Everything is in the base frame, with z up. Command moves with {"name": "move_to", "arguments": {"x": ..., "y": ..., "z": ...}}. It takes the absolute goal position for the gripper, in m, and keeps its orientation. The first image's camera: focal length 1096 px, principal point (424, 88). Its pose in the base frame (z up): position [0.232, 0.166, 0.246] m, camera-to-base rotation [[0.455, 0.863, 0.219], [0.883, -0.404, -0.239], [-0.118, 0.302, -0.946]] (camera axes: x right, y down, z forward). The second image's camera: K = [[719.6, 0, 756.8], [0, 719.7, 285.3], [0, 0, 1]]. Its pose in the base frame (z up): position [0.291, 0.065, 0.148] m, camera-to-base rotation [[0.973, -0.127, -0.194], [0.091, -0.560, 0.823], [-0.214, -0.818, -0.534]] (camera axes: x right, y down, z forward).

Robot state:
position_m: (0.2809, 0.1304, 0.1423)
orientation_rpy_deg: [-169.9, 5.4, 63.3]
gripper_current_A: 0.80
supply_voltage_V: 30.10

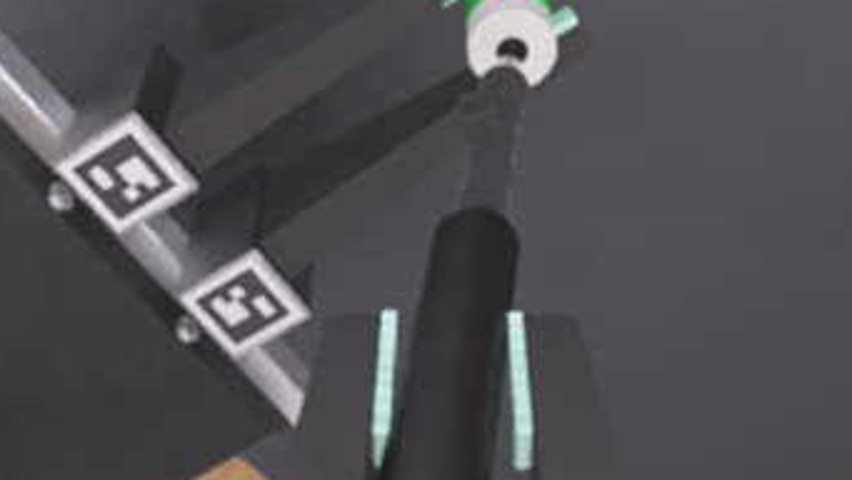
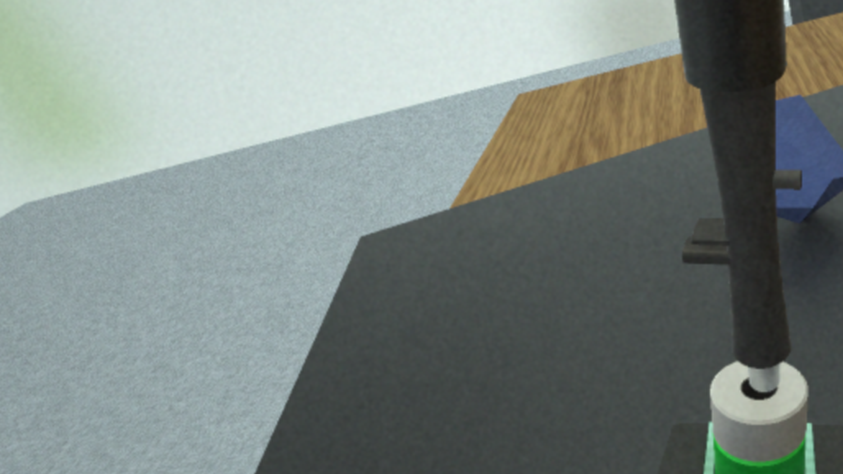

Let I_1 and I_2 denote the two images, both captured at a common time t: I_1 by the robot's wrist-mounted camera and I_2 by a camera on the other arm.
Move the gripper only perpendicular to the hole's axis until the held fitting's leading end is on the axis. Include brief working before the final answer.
Now at (0.2809, 0.1304, 0.1423)
Move by (-0.0009, 0.0014, 0.0002)
x: 0.2809 - 0.0009 = 0.2800
y: 0.1304 + 0.0014 = 0.1318
z: 0.1423 + 0.0002 = 0.1425
=> {"name": "move_to", "arguments": {"x": 0.2800, "y": 0.1318, "z": 0.1425}}
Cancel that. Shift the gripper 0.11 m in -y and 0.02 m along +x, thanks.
{"name": "move_to", "arguments": {"x": 0.3009, "y": 0.0204, "z": 0.1423}}
